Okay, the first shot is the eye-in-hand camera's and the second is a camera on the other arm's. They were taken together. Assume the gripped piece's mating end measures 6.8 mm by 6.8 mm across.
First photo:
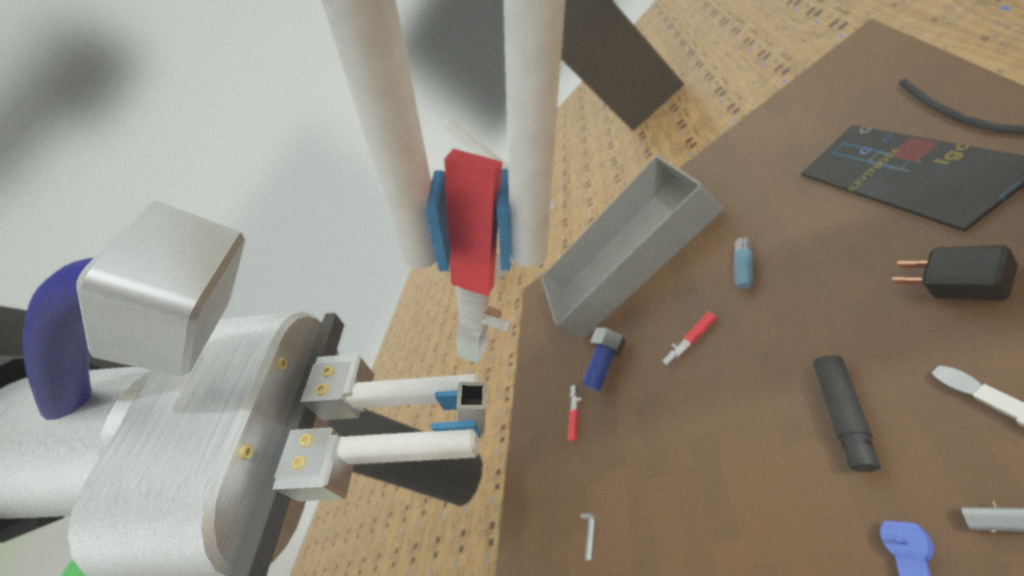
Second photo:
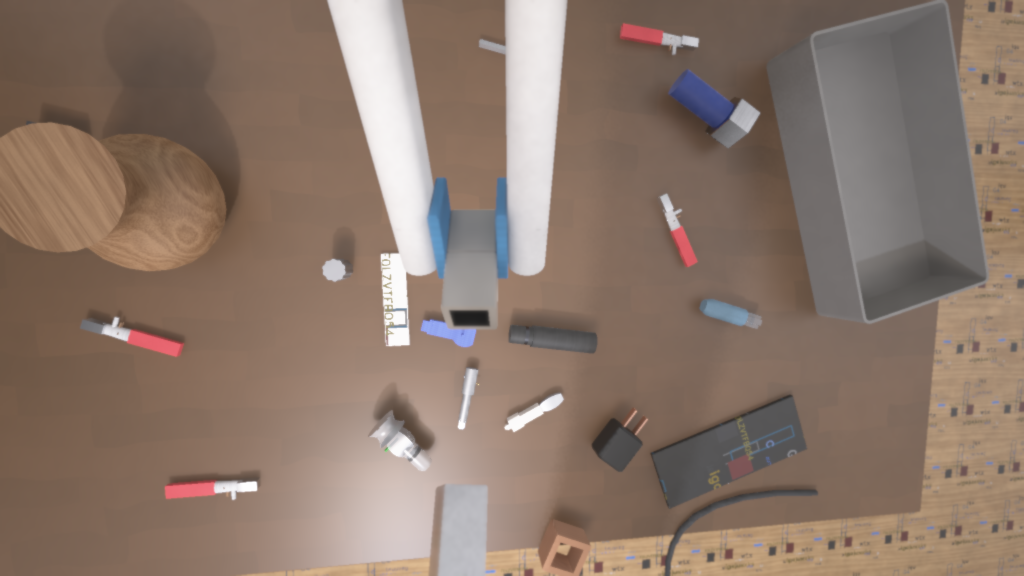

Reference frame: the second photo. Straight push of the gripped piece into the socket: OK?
No. Twist the gripped piece 20.6° counterclockwise, as seen from its back end. Then guide it straight in.
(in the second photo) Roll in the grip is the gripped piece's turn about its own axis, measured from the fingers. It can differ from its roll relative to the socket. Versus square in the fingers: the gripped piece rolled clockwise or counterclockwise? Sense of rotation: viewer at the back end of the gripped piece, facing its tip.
clockwise
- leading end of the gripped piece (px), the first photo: (472, 351)
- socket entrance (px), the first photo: (471, 395)
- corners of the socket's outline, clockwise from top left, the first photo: (462, 385), (482, 385), (482, 405), (460, 404)
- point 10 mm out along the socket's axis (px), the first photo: (472, 381)
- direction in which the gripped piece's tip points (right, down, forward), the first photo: [-0.08, 0.65, 0.76]
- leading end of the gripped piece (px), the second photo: (461, 486)
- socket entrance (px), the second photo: (470, 318)
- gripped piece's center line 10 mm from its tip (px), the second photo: (456, 561)
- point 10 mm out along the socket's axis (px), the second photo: (467, 367)
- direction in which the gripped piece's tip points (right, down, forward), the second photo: [0.00, -0.86, 0.50]
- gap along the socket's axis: 30 mm
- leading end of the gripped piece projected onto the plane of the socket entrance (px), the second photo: (470, 318)
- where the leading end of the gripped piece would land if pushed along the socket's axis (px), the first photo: (471, 394)
